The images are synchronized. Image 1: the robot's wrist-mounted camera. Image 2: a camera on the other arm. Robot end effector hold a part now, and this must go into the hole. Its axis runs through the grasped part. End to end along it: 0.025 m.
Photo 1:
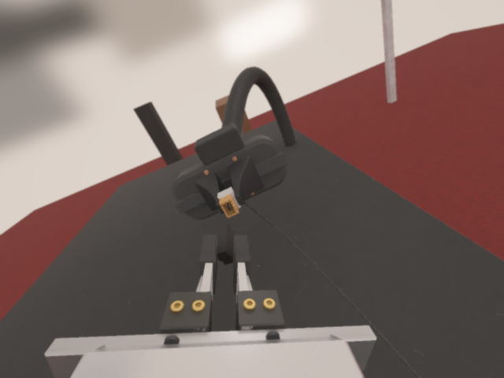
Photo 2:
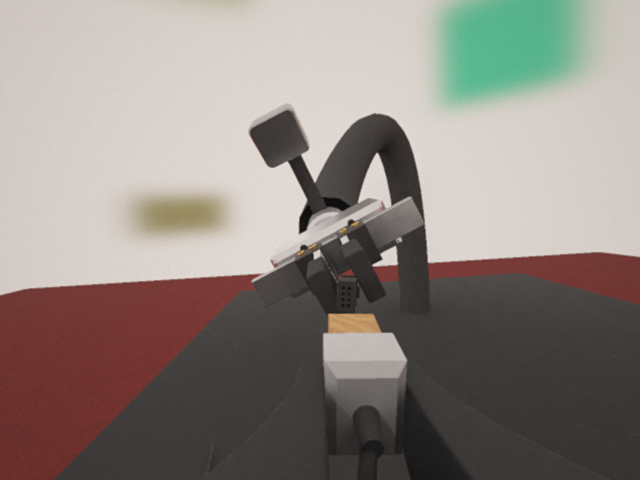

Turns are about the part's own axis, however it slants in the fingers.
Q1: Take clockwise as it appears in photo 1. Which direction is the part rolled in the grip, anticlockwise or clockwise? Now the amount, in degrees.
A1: anticlockwise, 30°
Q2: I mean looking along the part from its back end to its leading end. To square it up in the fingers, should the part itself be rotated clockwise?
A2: yes
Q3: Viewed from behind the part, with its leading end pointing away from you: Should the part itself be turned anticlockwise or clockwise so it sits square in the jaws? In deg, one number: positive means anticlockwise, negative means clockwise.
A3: -30
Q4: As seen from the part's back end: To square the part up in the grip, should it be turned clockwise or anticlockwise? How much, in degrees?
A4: clockwise, 30°
